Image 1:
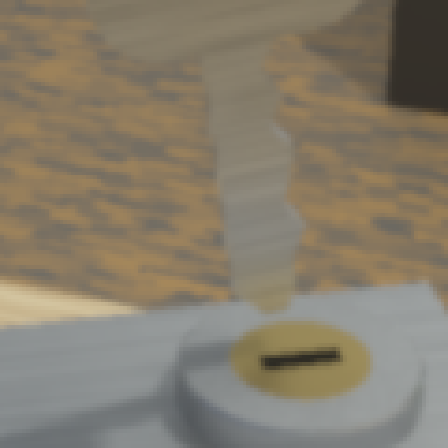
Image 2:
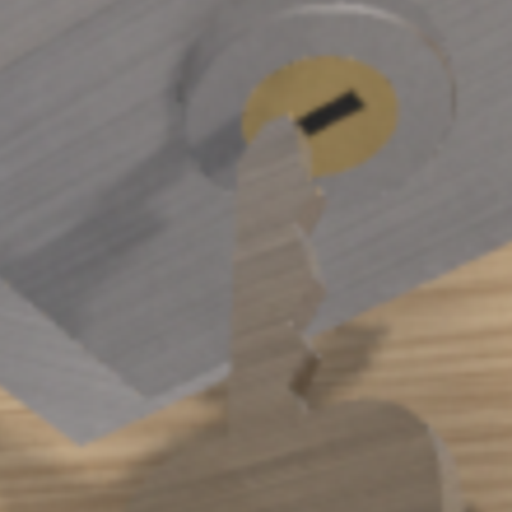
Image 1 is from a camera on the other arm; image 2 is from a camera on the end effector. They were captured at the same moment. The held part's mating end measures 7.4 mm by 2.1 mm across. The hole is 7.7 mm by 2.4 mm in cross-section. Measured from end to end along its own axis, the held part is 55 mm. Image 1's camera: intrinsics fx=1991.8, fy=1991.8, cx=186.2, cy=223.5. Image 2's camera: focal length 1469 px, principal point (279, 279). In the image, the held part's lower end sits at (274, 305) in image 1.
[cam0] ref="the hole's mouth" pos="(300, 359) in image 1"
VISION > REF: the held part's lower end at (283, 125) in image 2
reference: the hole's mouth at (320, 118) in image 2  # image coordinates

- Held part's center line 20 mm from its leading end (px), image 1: (252, 126)
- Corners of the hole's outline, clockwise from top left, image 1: (257, 356), (336, 348), (344, 362), (264, 371)
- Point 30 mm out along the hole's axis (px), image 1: (316, 71)
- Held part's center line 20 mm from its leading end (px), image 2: (280, 327)
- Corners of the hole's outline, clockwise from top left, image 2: (274, 130), (352, 88), (366, 106), (289, 147)
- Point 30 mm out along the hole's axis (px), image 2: (371, 396)
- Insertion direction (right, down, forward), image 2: [-0.10, -0.73, 0.67]
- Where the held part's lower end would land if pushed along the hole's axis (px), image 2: (279, 97)
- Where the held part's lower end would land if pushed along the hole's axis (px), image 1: (273, 337)
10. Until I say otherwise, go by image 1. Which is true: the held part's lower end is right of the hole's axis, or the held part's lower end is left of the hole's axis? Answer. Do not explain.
Left
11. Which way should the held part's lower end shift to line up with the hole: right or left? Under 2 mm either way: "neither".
Right
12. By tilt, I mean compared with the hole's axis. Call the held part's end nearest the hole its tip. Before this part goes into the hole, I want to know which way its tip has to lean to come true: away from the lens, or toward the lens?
Toward the lens
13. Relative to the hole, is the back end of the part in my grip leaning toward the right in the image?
No
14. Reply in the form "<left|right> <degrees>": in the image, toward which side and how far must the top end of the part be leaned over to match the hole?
right 8
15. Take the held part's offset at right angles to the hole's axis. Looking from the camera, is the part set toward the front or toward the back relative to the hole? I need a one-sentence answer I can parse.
It is set toward the back.
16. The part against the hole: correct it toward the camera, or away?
toward the camera
